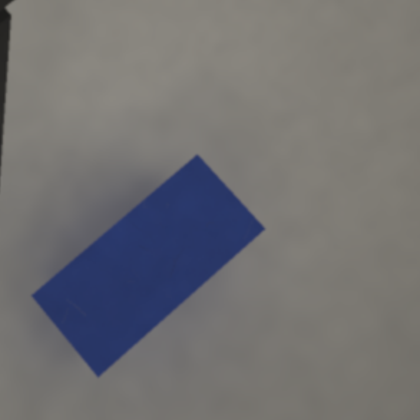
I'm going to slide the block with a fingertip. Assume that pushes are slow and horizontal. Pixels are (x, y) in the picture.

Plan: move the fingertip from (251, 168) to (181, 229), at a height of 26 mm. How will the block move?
It slides along with almost no turn.
